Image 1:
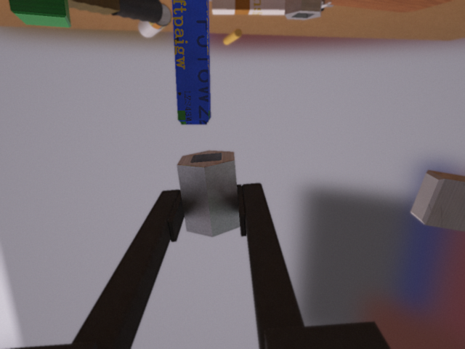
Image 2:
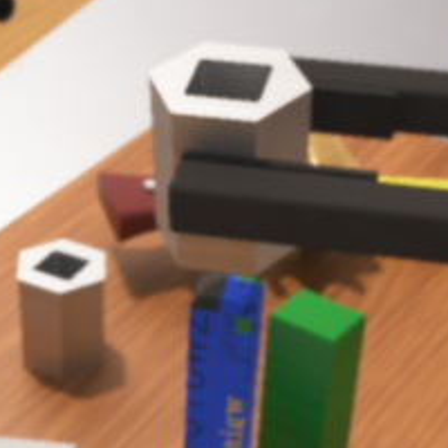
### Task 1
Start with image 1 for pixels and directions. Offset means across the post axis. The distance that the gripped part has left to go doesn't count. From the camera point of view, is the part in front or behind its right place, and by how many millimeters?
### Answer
In front, 1.0 mm
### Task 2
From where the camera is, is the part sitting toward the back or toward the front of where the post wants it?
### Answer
front
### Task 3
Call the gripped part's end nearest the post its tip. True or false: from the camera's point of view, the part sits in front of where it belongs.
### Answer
True
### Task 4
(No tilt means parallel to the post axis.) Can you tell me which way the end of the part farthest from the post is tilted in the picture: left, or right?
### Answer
Right
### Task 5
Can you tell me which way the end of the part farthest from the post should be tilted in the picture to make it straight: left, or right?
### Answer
Left
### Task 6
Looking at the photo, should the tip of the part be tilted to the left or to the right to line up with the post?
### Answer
To the right.
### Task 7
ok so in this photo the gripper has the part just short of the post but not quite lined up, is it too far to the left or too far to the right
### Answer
too far to the right
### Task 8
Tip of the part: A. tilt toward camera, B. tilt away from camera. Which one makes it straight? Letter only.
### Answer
B
